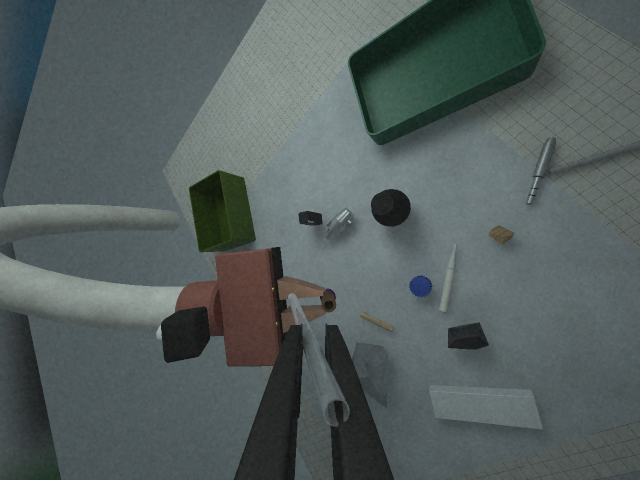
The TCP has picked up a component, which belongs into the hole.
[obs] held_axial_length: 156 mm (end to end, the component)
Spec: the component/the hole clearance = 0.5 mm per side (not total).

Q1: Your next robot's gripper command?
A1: Swing the component's rear end 11 degrees to the left, pivoting on its tip. Shift the component 32 mm to the right and 9 mm toward the bottom of the picture. Then slide it straight in.

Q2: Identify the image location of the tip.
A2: (292, 297)

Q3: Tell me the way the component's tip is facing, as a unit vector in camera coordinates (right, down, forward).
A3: [-0.16, 0.02, 0.99]

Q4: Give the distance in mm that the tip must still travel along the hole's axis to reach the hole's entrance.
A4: Can't tell exactly from nearly end-on: probably 0 to 24 mm. A side view would help.

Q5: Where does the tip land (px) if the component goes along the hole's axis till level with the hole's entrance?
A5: (293, 295)
